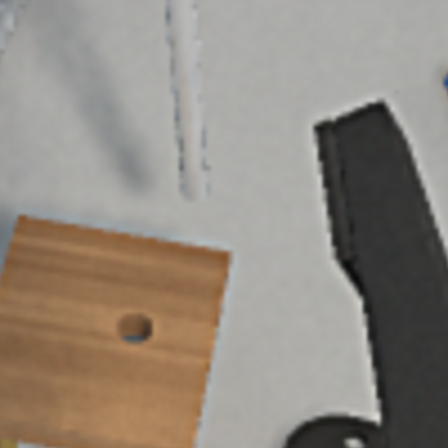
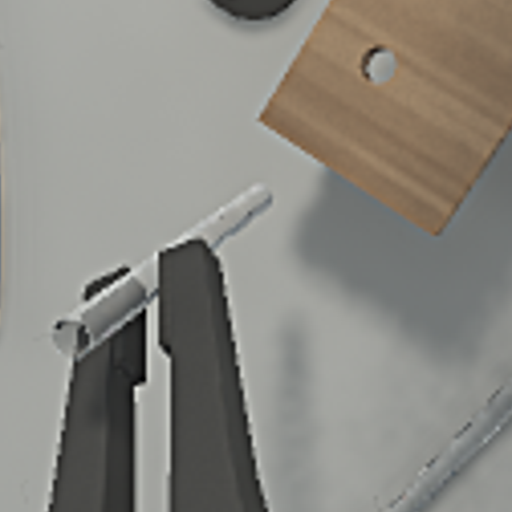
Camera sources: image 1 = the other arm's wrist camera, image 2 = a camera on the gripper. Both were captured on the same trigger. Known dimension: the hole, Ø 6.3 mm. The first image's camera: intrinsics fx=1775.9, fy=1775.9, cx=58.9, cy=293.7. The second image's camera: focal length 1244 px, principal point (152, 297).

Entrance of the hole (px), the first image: (134, 327)
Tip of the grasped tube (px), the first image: (195, 192)
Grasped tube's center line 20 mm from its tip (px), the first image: (188, 108)
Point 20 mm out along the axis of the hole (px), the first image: (139, 256)
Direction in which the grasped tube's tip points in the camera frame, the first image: [0.11, 0.67, 0.73]
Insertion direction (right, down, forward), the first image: [0.00, 0.58, 0.81]
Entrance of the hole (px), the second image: (378, 65)
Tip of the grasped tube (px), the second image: (260, 197)
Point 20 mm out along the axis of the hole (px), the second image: (352, 54)
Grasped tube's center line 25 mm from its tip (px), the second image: (226, 223)
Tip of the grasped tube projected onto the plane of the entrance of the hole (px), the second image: (261, 197)
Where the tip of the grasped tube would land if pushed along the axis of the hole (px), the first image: (195, 194)
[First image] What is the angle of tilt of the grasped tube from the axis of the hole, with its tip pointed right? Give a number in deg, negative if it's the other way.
7
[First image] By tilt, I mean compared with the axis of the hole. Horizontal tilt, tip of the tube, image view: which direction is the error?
Right
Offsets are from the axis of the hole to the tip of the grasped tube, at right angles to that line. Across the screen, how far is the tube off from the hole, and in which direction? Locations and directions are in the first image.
8.5 mm to the right
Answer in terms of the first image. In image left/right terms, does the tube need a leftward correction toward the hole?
Yes
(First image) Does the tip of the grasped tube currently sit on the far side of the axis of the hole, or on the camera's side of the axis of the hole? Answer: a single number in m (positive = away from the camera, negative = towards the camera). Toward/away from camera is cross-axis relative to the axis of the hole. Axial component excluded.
0.0301
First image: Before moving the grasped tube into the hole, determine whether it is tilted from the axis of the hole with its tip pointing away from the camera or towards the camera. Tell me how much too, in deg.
6 deg towards
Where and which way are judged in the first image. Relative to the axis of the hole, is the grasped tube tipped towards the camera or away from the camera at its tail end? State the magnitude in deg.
6 deg away
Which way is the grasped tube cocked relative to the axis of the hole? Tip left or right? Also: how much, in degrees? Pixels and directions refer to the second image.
4 deg left
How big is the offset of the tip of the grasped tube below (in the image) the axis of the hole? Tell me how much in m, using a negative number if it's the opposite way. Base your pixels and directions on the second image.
0.0232
